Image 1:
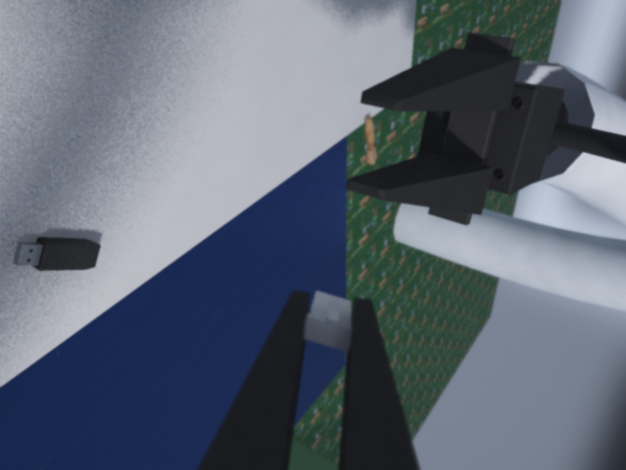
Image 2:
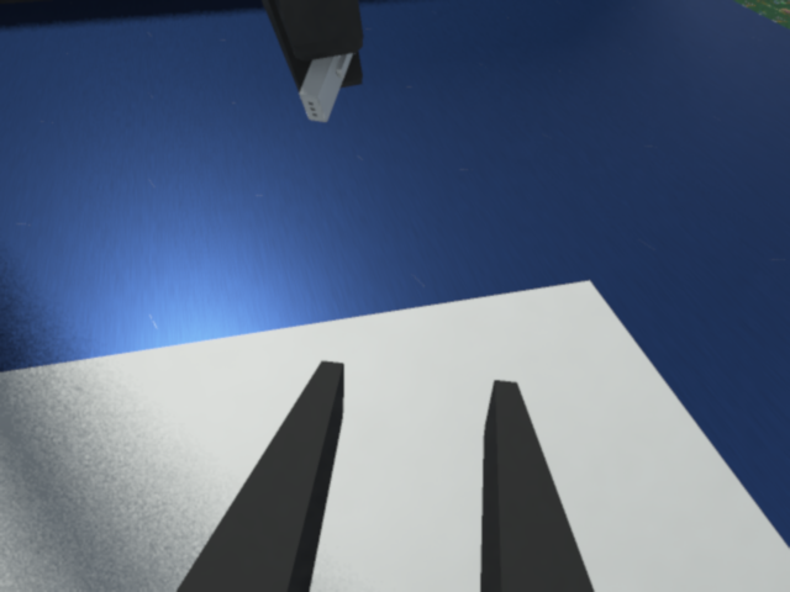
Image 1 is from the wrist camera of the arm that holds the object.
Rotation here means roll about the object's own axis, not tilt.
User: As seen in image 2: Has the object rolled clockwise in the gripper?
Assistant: no
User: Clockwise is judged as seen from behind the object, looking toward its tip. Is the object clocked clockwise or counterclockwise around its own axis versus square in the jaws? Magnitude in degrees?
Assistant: 10.9° clockwise
